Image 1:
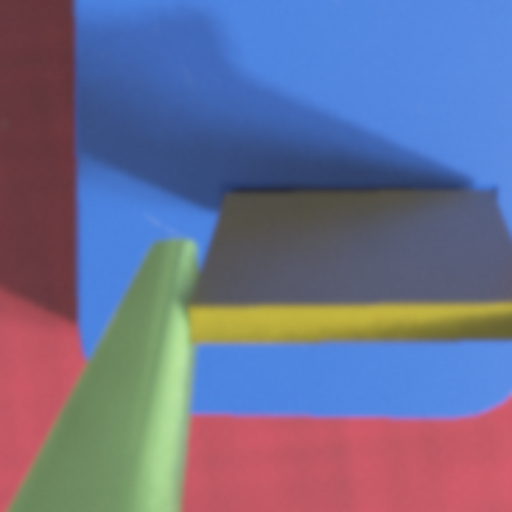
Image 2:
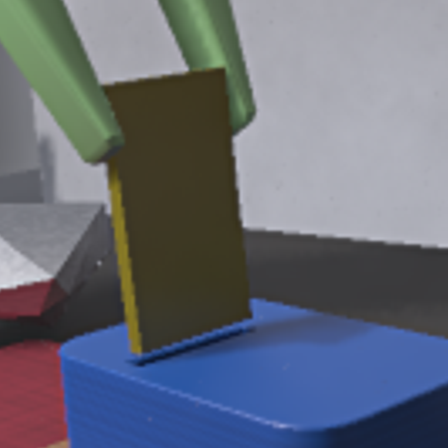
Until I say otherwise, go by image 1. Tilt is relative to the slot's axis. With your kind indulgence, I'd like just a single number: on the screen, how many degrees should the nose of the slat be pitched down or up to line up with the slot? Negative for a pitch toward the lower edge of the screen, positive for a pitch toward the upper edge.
-4°

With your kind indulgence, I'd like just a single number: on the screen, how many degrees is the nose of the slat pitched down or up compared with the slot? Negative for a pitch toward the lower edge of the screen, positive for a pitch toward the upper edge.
+4°
